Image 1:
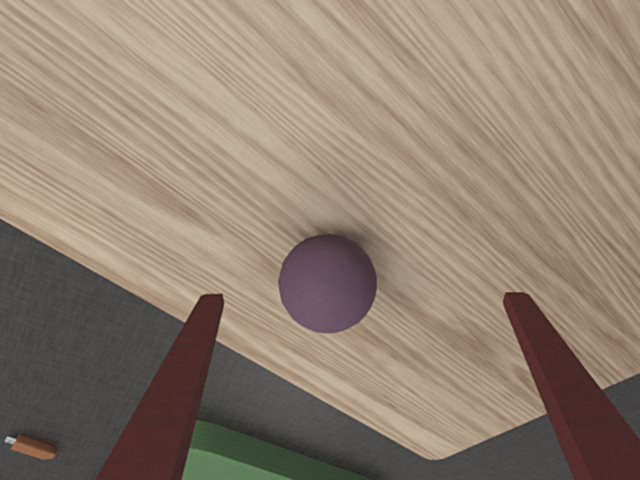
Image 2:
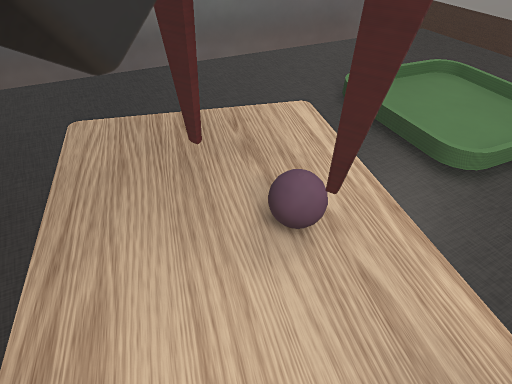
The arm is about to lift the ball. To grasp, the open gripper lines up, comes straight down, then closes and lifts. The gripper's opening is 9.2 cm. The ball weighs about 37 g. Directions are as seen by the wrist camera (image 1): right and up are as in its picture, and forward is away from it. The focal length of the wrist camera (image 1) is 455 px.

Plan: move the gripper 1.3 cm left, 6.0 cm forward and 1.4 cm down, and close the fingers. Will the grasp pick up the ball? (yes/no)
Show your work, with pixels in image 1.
Open fingertips: (222, 311) and (421, 310)
Their height above the table: 4.4 cm
Way in: clear.
The fingers overlap it by 0.5 cm from their tips.
They meet a corner or a slope.
That's too steep for friction to hold.
Answer: no

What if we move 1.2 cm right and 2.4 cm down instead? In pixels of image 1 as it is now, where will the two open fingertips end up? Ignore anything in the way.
(259, 370) and (540, 370)

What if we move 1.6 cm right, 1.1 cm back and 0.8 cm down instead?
(267, 329) and (569, 328)

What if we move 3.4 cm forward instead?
(241, 287) and (469, 286)

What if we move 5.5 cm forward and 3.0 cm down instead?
(249, 349) and (454, 348)

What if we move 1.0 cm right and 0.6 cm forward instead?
(257, 295) and (528, 294)

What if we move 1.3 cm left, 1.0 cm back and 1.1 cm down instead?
(173, 336) and (473, 335)

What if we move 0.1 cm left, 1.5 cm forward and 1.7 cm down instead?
(230, 338) and (485, 338)
